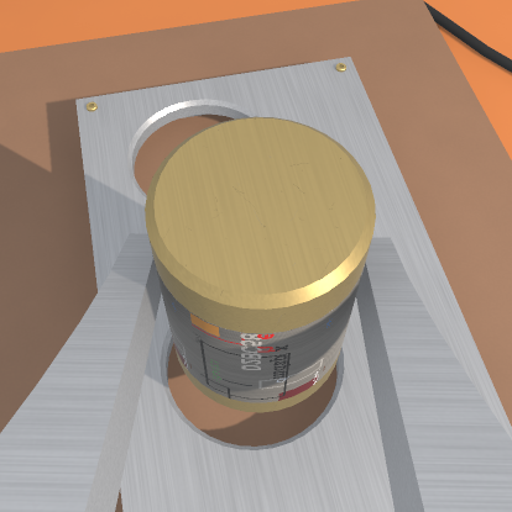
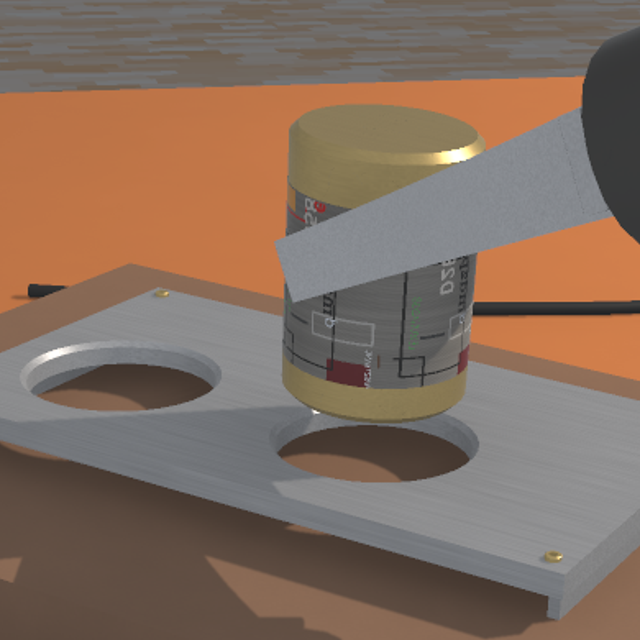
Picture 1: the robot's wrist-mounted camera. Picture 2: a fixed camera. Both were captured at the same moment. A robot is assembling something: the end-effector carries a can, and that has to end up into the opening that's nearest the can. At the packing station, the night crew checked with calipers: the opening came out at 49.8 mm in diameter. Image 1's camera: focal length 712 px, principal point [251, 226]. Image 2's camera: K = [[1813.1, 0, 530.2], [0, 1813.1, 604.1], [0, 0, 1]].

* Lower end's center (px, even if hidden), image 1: [257, 332]
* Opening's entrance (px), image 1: [252, 358]
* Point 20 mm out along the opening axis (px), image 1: [252, 327]
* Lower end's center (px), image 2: [373, 389]
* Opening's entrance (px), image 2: [374, 439]
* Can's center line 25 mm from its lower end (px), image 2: [379, 293]
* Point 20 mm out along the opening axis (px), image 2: [376, 364]
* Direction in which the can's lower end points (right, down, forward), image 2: [-0.09, 0.87, 0.49]
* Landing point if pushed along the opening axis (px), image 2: [372, 435]
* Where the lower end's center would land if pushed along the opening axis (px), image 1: [257, 351]
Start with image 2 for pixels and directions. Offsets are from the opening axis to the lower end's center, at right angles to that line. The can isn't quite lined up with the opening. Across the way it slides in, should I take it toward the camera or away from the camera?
toward
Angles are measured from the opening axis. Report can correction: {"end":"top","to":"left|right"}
{"end":"top","to":"left"}
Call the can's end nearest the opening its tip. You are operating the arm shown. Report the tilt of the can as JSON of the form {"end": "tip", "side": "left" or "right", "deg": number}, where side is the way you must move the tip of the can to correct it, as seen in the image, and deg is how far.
{"end": "tip", "side": "right", "deg": 1.7}
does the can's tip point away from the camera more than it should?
yes
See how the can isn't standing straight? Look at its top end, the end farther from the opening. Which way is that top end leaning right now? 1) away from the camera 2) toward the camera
2
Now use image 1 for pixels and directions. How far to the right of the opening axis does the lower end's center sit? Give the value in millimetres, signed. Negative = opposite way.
+1.5
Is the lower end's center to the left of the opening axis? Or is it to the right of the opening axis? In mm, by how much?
1.5 mm right
